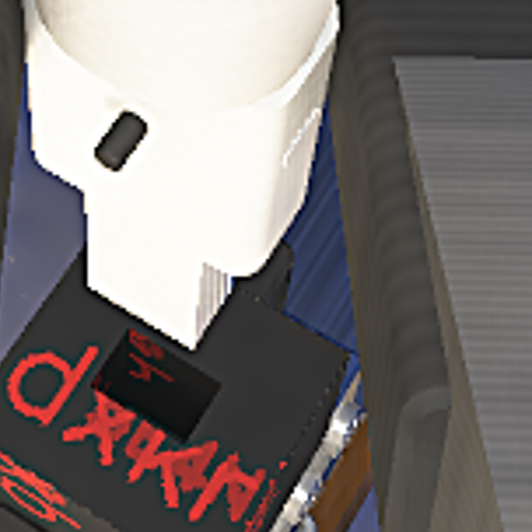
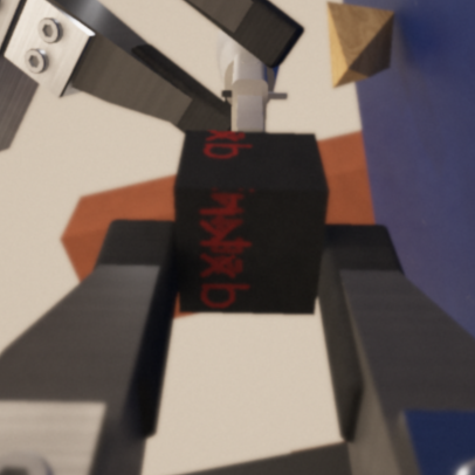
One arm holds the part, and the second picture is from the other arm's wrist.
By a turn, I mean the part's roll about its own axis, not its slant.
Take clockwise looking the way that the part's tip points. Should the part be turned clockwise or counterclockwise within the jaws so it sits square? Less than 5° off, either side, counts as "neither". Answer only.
Counterclockwise
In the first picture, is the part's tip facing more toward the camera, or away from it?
Away
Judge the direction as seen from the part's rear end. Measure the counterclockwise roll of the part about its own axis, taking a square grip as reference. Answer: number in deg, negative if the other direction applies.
-31
